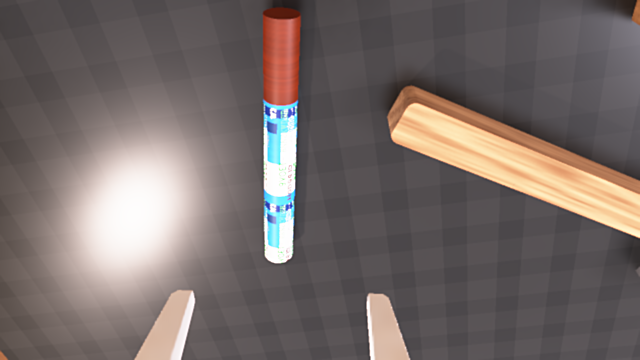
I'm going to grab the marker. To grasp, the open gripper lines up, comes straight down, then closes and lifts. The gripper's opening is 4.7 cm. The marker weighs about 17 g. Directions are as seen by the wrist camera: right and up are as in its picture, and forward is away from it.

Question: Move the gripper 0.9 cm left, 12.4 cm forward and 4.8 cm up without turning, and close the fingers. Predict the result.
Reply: It's held firmly, and lifts cleanly.

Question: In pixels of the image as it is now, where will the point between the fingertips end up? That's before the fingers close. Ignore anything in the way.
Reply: [281, 149]

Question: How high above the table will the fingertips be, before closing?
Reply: 0.5 cm
